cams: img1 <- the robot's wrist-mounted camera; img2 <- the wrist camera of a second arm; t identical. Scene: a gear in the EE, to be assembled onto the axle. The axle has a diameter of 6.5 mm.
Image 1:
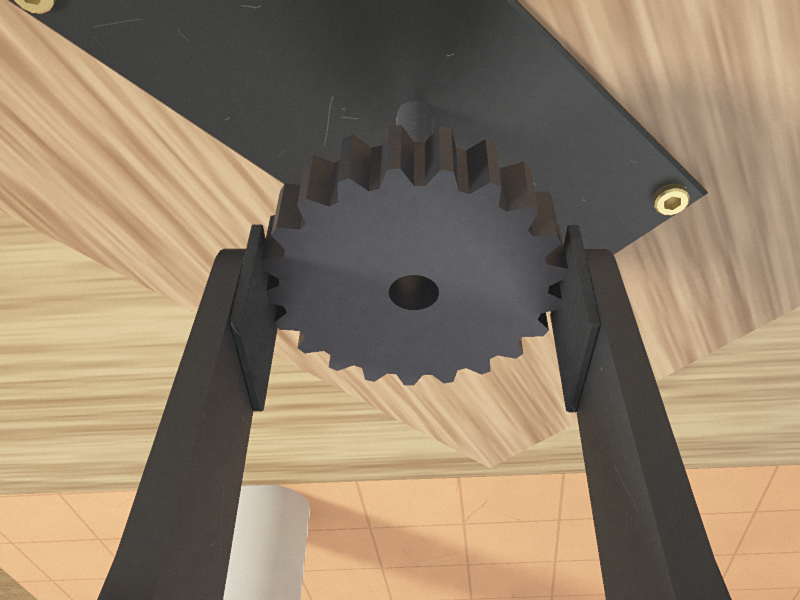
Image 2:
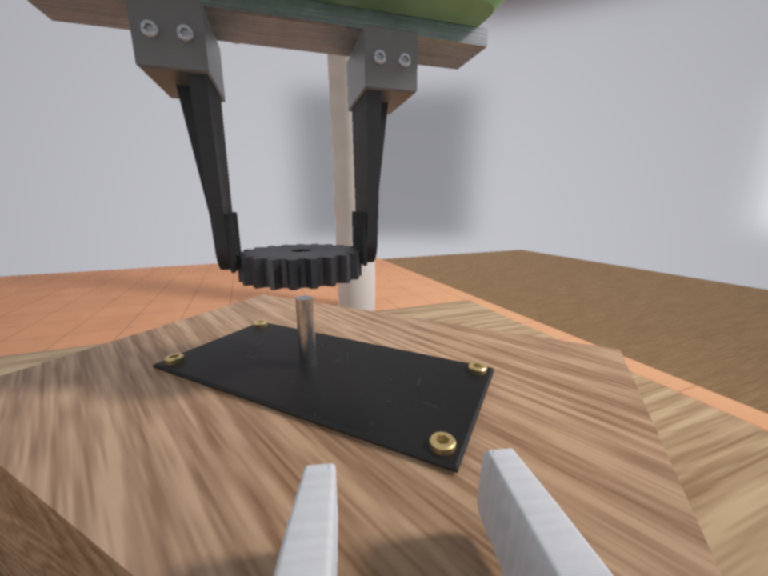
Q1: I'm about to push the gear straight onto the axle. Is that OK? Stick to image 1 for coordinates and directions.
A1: Yes. It's lined up and straight, so push it straight on.
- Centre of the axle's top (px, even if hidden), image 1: [414, 212]
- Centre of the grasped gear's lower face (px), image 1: [414, 248]
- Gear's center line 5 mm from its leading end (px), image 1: [413, 271]
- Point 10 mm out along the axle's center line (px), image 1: [414, 255]
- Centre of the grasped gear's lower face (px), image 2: [302, 275]
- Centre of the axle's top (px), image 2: [304, 297]
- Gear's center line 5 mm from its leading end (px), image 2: [301, 262]
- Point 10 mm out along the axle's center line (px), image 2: [302, 271]
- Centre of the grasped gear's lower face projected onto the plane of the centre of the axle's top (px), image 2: [304, 297]
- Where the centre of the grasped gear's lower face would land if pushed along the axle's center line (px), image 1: [414, 212]
